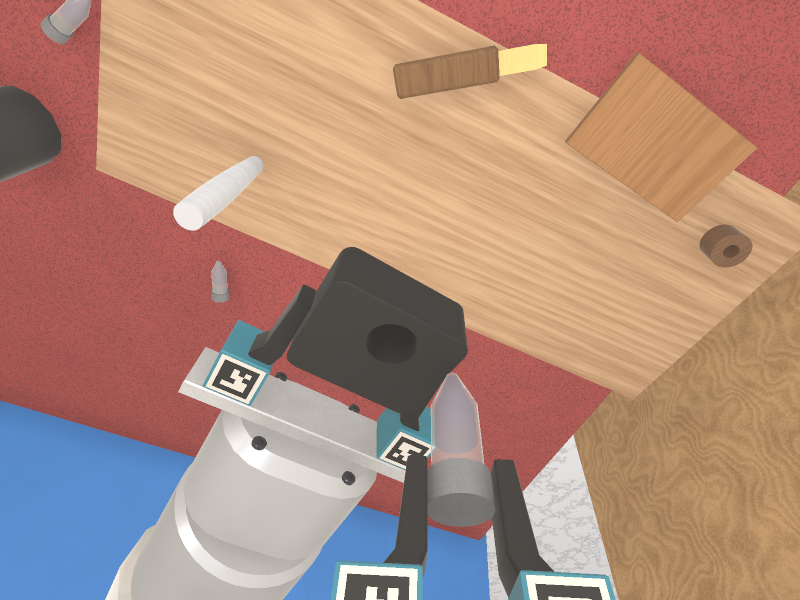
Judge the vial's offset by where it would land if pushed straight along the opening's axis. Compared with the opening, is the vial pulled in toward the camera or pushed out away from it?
Pushed out
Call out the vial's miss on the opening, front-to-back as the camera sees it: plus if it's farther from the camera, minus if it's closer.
+12.0 mm
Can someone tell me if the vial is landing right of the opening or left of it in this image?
It's landing right of it.
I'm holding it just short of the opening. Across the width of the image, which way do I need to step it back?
To the left.
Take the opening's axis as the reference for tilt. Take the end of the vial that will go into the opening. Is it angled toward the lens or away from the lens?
Toward the lens
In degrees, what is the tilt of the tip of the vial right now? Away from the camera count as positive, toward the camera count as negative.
-3°
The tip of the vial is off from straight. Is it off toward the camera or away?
toward
